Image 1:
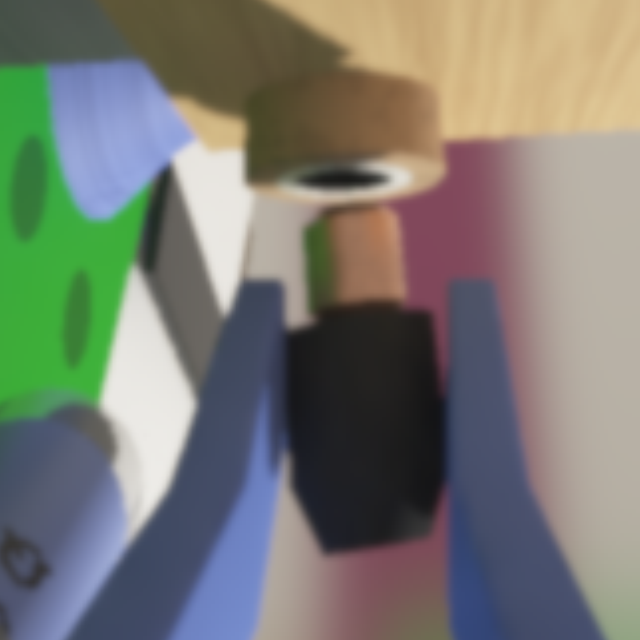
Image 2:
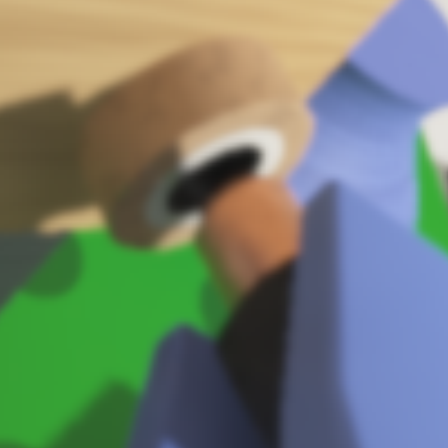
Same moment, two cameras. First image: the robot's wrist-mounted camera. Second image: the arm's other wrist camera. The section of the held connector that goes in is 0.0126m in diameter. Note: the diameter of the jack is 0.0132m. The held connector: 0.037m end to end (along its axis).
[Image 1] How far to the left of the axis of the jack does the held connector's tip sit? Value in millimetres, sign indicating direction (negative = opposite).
-0.5
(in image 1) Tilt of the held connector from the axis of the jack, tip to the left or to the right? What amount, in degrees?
5° left
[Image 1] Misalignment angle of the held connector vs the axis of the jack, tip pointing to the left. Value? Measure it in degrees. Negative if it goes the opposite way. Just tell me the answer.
5
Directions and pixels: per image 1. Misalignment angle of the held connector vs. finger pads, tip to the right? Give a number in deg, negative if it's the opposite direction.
-8
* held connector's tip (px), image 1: (348, 209)
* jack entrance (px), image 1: (344, 180)
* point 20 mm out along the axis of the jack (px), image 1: (345, 346)
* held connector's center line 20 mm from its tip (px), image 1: (362, 377)
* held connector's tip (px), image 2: (233, 202)
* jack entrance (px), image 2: (215, 179)
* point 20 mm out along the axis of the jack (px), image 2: (290, 331)
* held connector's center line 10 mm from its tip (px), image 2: (274, 271)
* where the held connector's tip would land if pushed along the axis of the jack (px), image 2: (221, 176)
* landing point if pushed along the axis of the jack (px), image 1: (348, 181)
